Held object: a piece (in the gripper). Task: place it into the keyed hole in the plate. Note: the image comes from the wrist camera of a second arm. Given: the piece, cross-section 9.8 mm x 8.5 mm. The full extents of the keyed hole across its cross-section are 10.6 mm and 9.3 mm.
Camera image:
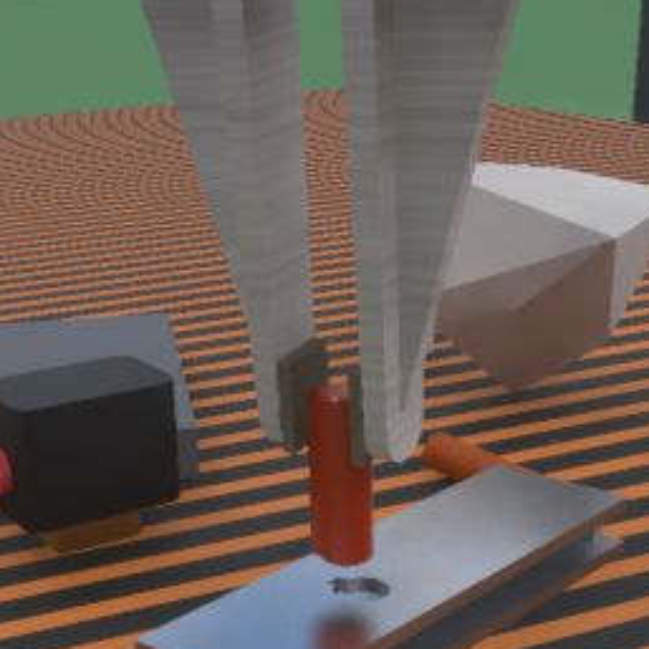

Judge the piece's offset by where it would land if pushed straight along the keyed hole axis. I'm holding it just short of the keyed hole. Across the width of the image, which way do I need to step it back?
To the right.

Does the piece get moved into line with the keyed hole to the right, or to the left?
right

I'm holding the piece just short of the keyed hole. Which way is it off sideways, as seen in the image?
Left.

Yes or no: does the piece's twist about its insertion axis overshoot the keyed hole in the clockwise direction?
No
